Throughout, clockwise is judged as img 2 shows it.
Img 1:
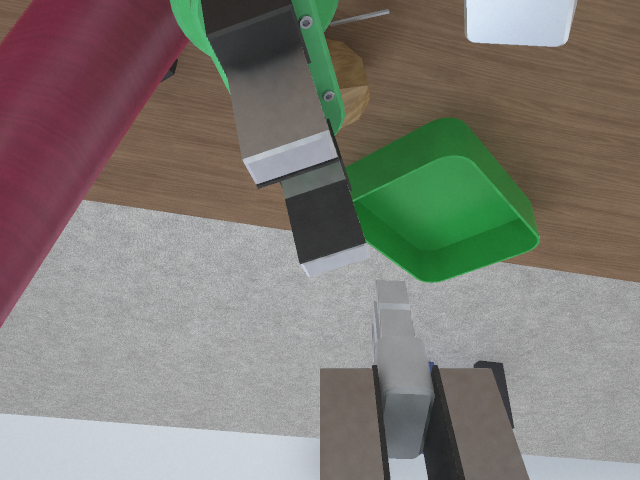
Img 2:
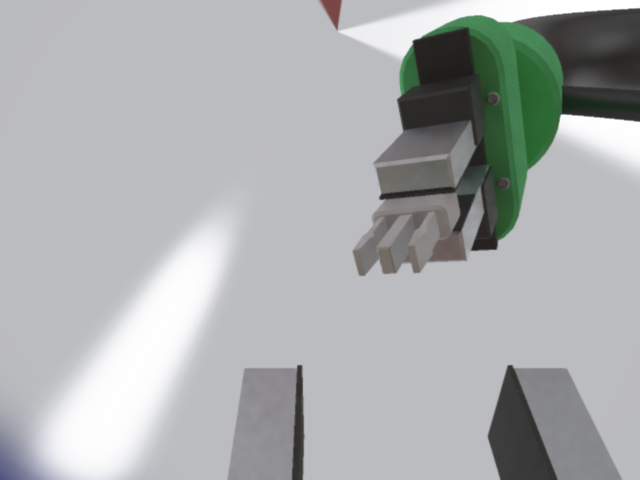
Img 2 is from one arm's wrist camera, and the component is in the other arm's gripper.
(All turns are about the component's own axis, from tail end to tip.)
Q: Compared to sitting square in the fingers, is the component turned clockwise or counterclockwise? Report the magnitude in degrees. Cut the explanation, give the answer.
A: counterclockwise, 2 degrees

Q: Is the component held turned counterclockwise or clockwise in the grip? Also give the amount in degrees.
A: counterclockwise, 2 degrees
